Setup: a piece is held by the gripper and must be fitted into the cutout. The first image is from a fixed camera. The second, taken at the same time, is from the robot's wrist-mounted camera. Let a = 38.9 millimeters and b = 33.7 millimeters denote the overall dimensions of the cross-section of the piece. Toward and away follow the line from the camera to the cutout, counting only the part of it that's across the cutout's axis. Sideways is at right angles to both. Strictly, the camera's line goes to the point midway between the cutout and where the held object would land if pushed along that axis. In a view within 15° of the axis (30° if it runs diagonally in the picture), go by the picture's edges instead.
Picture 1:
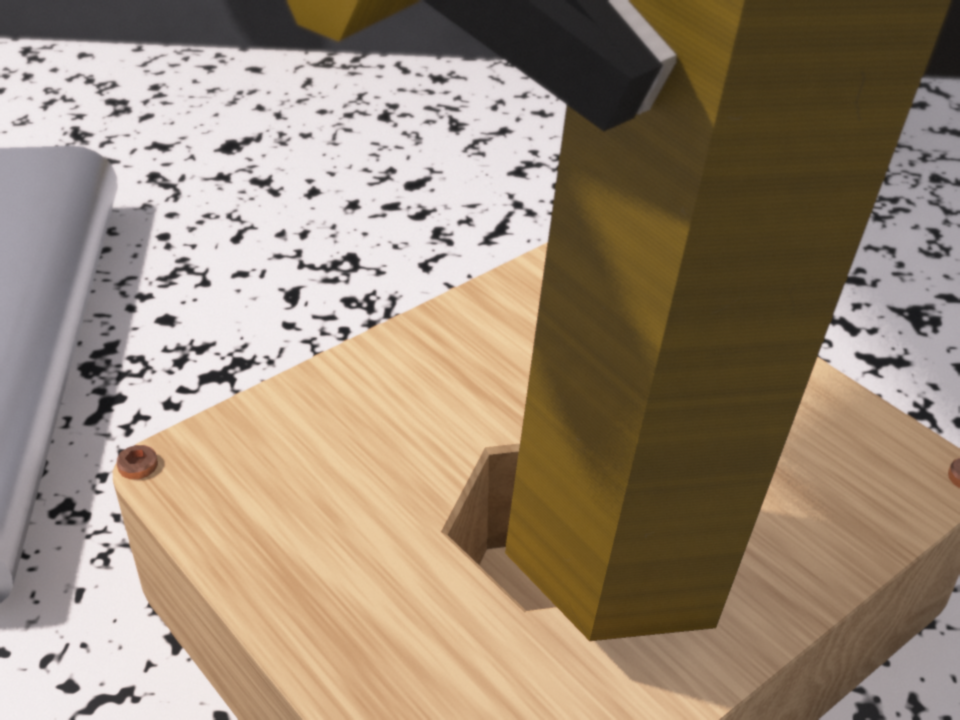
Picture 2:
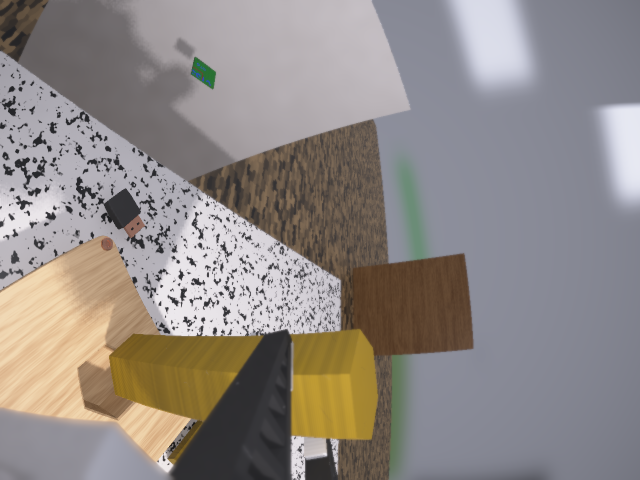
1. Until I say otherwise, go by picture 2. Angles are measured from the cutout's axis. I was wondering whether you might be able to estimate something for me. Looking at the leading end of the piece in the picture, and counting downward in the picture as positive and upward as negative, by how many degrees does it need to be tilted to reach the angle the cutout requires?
-4°
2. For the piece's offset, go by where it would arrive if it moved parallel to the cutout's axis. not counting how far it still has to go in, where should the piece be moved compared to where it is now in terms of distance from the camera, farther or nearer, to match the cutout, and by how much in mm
nearer, 8.7 mm
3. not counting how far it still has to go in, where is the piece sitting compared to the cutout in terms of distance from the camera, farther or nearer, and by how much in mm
farther, 8.7 mm
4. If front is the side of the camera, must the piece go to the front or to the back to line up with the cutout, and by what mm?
To the front, 8.7 mm.
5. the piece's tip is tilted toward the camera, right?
yes
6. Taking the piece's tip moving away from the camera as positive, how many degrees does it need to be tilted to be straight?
3°
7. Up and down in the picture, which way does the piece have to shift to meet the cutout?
Down
